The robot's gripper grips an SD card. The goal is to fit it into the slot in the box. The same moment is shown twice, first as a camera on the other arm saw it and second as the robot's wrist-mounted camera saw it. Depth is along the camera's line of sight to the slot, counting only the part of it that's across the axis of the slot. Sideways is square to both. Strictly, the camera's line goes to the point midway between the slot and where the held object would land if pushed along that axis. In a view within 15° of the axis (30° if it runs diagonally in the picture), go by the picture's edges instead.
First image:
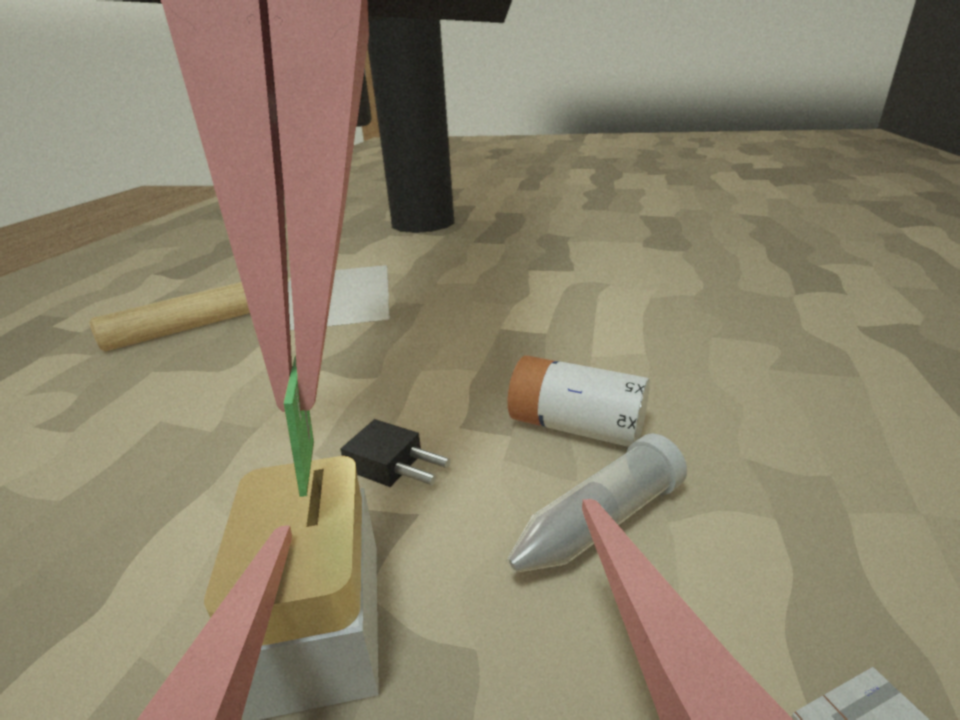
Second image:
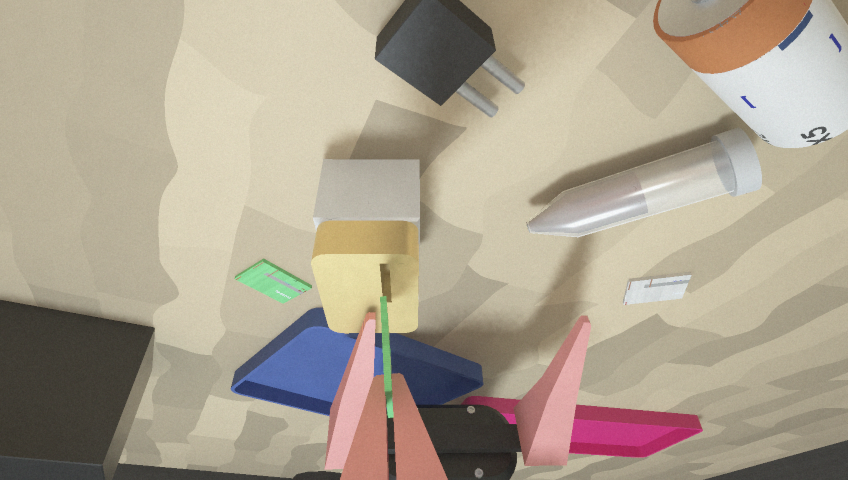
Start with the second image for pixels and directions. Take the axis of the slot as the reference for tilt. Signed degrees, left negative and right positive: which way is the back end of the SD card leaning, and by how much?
+5°
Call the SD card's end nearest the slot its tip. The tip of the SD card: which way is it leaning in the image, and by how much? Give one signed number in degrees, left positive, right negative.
5°
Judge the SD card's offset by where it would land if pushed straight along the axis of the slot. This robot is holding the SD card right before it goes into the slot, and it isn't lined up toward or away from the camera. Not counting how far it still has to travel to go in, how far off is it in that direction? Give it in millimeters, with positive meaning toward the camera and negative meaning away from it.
-1.0 mm
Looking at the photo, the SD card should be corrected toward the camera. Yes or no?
Yes
